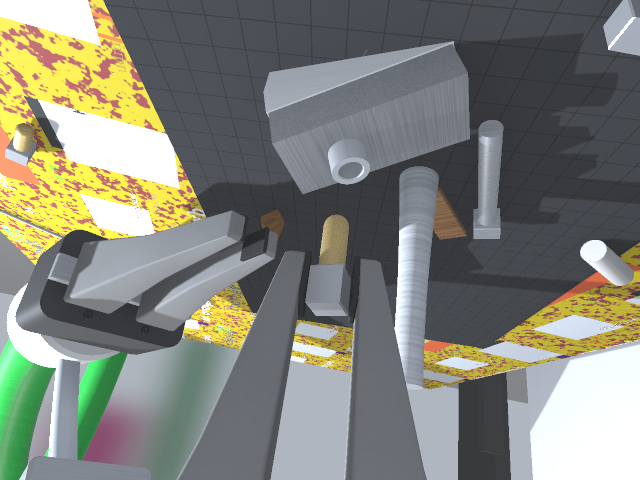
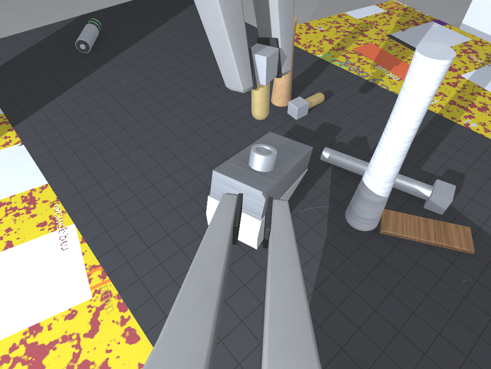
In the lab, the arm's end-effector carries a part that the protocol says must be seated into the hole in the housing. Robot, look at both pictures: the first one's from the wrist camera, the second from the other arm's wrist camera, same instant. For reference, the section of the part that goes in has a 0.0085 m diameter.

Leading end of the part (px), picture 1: (337, 217)
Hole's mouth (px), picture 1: (351, 171)
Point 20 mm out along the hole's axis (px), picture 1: (361, 214)
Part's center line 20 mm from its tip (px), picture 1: (331, 268)
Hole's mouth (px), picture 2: (264, 150)
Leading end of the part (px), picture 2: (260, 118)
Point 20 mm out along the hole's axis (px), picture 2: (271, 115)
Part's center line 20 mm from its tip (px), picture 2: (260, 80)
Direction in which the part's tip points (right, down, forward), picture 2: [0.02, 0.71, 0.70]
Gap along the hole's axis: 20 mm
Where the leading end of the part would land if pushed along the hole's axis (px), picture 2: (253, 153)
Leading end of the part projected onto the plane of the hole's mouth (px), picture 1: (328, 174)

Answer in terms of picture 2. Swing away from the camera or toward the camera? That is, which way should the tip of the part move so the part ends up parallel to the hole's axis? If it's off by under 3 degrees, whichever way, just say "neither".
Toward

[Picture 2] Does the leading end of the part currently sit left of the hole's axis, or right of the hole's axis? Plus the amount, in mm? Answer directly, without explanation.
5 mm left

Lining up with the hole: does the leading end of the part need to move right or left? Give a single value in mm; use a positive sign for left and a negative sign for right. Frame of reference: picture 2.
-5

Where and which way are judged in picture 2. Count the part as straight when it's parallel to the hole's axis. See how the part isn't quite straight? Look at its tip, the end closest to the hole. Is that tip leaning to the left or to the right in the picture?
Right

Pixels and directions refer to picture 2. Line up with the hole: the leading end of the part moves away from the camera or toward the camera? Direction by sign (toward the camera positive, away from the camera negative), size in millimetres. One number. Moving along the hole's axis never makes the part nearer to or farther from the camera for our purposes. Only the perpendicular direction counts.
-7

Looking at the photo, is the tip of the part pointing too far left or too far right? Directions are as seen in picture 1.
It's pointing too far right.

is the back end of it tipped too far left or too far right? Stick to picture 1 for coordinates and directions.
left
